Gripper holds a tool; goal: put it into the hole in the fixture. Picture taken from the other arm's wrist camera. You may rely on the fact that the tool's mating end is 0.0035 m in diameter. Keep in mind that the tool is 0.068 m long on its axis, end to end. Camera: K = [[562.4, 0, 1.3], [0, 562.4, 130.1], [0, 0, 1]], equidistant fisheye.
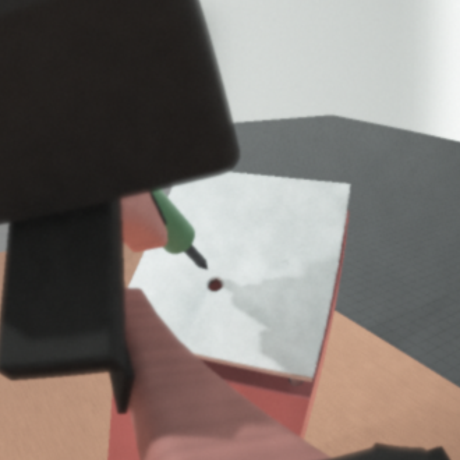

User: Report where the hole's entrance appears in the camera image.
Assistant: (215, 284)
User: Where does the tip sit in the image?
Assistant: (207, 269)
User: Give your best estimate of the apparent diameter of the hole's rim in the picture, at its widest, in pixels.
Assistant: 15 px
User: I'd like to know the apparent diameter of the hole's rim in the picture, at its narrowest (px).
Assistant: 12 px
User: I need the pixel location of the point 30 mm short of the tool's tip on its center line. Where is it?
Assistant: (169, 227)
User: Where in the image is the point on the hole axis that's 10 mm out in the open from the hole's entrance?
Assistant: (212, 266)
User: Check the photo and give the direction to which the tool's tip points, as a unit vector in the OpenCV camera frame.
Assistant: [0.62, 0.56, 0.55]
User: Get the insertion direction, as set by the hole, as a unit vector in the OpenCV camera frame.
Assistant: [0.37, 0.74, 0.56]
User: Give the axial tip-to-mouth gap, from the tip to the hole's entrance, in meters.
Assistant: 0.0052 m
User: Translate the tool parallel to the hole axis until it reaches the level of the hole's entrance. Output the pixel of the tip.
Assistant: (209, 278)
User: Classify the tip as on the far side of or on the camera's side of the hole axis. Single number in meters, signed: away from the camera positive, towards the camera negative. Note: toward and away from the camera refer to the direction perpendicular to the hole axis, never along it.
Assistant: 0.0027
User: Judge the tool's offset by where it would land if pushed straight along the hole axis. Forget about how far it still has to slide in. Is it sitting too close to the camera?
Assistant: No
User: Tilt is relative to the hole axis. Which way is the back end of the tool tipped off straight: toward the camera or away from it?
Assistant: The back end is tipped toward the camera.
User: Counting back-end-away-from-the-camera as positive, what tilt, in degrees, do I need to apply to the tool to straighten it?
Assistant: 8 degrees
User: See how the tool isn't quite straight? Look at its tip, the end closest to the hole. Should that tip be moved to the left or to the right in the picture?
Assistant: Left
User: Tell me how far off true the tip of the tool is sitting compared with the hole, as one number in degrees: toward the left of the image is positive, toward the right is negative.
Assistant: -16°
